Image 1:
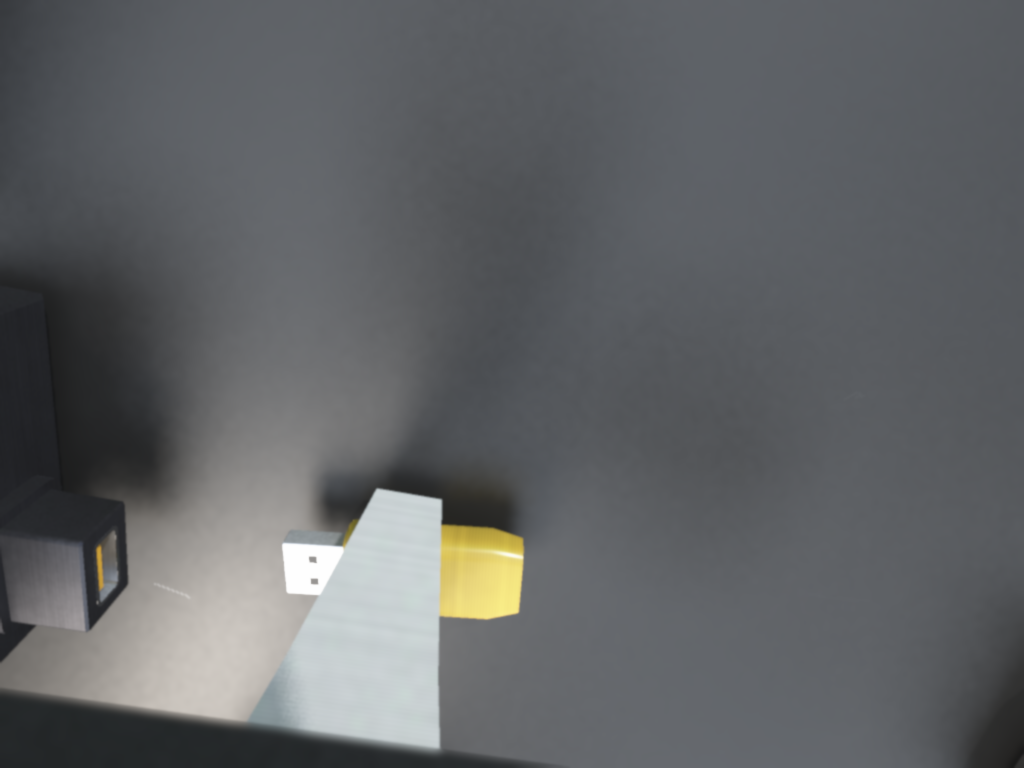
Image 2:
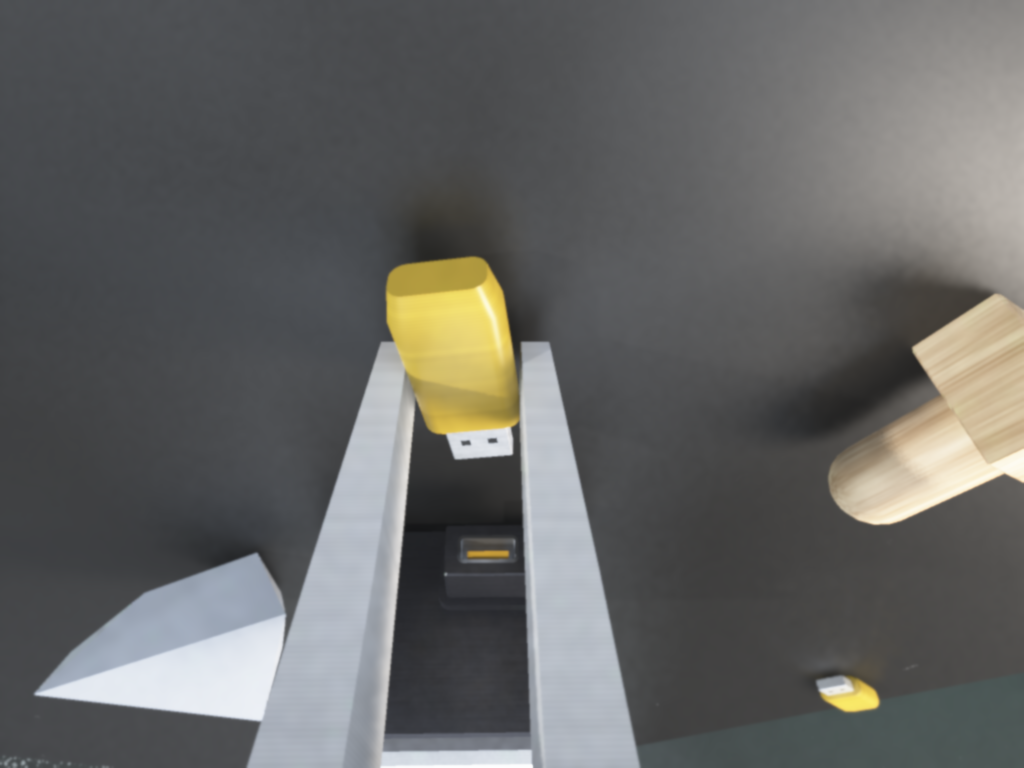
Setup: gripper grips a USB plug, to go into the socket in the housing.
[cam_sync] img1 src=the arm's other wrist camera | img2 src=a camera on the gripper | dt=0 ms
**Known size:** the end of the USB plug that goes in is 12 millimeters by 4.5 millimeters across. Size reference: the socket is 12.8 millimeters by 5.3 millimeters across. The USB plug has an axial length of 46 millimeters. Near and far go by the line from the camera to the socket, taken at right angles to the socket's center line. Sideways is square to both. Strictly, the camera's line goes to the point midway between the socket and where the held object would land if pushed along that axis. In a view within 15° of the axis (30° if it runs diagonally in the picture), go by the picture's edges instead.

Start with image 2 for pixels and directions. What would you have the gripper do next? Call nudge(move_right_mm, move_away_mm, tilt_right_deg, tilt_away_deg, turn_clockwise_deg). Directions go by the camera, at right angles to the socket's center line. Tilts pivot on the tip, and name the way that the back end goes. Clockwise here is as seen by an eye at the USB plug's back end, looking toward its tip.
nudge(0.5, -7.8, 8, 1, 0)

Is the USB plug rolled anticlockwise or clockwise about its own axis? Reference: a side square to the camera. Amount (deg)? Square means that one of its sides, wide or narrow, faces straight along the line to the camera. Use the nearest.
13° clockwise
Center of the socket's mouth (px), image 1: [107, 566]
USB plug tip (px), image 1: [288, 561]
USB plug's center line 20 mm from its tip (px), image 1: [389, 567]
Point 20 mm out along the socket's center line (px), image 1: [219, 583]
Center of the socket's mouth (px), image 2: [488, 548]
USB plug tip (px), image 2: [483, 448]
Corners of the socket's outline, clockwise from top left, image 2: [461, 538], [514, 538], [515, 559], [460, 559]
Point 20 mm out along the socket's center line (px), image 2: [487, 506]
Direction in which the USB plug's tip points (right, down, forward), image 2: [0.13, 0.64, 0.75]
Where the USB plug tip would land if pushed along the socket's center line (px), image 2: [485, 518]
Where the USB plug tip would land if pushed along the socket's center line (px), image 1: [132, 535]

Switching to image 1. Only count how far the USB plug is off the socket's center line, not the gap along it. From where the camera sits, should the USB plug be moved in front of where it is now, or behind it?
in front
